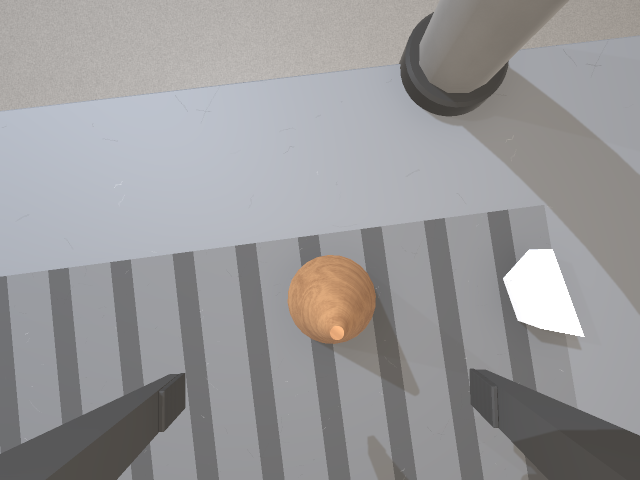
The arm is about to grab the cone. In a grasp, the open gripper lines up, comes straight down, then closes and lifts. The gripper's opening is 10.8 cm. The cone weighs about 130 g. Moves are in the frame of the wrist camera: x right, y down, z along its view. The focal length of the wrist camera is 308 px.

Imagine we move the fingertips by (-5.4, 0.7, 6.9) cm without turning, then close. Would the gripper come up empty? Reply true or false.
true
